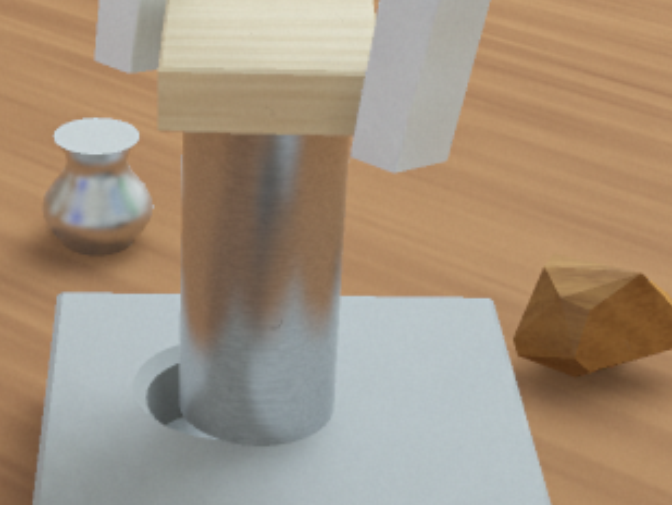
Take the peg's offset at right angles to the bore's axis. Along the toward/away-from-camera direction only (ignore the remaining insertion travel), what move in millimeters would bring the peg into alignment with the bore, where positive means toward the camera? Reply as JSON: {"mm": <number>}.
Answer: {"mm": -4}

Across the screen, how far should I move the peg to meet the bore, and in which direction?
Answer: 4 mm to the left

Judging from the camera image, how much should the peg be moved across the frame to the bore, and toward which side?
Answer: 4 mm toward the left

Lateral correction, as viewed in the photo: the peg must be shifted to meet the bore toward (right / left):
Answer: Left
